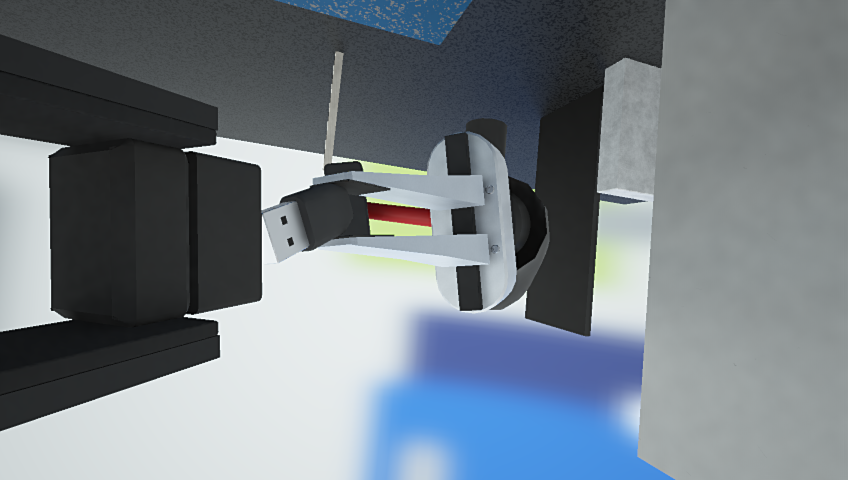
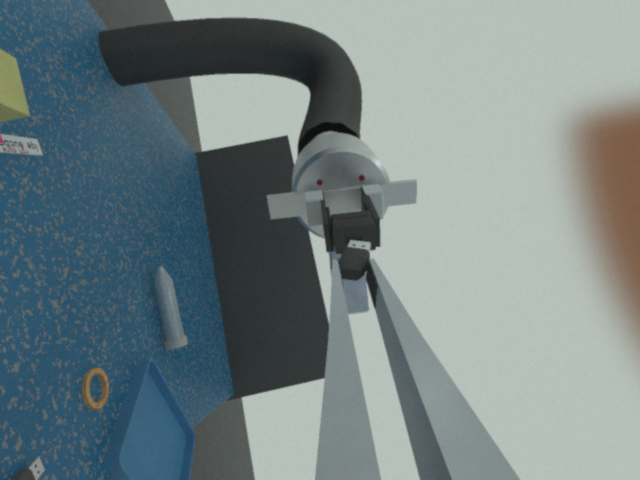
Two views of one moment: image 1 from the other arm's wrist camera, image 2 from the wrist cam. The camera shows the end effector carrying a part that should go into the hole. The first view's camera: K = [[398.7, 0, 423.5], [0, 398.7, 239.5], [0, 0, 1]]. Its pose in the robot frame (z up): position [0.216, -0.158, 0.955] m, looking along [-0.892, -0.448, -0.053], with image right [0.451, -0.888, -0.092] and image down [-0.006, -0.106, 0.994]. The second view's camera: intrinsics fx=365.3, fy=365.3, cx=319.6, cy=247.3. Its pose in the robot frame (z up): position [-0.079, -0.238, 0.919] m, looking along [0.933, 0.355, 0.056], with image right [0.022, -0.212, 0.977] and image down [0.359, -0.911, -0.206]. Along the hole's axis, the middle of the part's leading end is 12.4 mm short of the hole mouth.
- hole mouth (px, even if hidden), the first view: (226, 233)
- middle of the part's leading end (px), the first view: (262, 239)
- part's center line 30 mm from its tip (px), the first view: (336, 206)
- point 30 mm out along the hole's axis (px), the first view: (322, 233)
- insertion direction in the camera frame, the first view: [-0.39, 0.02, -0.92]
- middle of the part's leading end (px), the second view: (360, 244)
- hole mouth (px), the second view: (355, 239)
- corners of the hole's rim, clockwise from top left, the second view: (345, 237), (364, 235), (365, 242), (345, 244)
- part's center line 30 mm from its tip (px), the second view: (350, 271)
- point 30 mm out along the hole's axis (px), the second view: (362, 264)
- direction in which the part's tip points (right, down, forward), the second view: [0.26, -0.47, 0.84]
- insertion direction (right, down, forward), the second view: [-0.05, -0.47, 0.88]
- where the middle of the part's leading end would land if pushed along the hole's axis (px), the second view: (357, 235)
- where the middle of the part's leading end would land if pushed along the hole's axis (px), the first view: (214, 240)
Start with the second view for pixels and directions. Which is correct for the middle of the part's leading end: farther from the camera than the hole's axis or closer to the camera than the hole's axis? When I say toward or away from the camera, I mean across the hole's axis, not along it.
closer
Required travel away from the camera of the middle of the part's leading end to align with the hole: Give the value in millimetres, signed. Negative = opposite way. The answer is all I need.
2.7
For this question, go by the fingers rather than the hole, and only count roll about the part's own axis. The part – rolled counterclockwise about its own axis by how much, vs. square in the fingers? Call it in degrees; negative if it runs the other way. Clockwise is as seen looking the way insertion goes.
0.1
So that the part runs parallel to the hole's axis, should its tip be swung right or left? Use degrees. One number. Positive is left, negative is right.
17.0
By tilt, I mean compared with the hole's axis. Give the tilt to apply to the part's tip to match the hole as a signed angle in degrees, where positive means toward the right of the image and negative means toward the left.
-17.0°
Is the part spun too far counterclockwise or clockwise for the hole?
Clockwise
